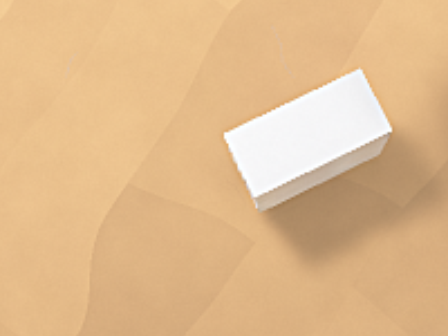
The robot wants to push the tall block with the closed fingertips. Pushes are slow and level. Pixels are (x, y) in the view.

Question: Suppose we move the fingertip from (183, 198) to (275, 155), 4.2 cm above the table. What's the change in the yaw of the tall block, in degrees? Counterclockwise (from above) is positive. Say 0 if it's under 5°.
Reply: 0
